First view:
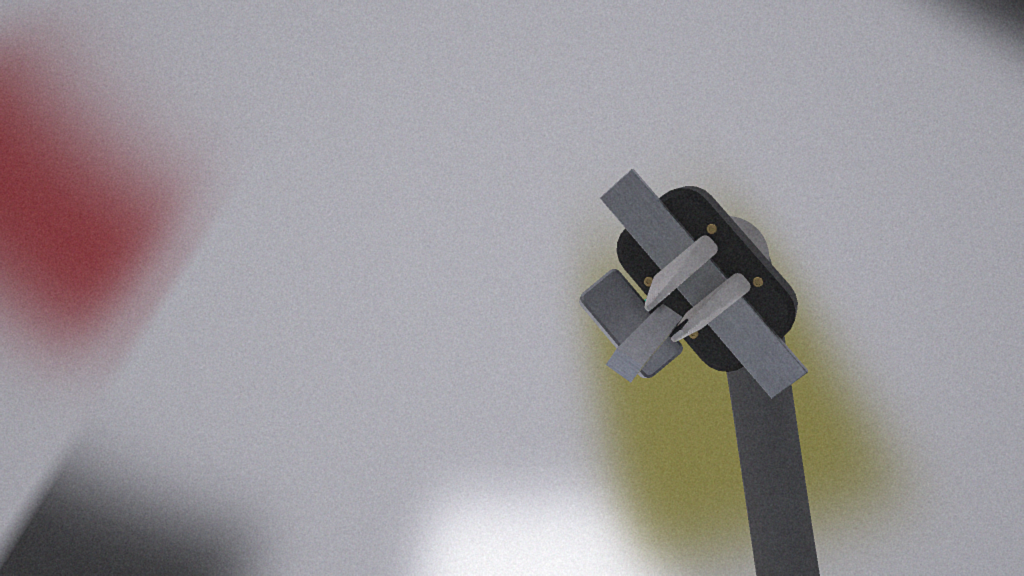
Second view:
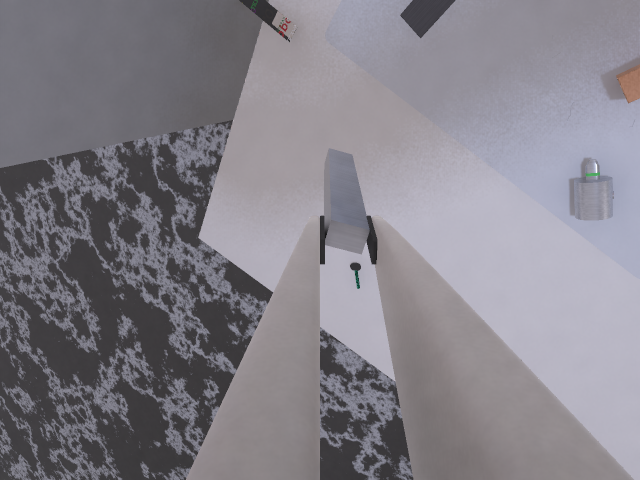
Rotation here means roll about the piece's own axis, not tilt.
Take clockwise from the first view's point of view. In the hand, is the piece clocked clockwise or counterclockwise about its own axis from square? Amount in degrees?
Counterclockwise, 15 degrees

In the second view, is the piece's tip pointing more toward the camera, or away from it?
Away

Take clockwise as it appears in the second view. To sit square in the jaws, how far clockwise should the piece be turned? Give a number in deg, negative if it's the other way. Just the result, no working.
-15

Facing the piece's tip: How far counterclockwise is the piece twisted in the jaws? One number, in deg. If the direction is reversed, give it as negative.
15

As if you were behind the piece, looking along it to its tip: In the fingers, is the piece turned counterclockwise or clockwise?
Clockwise
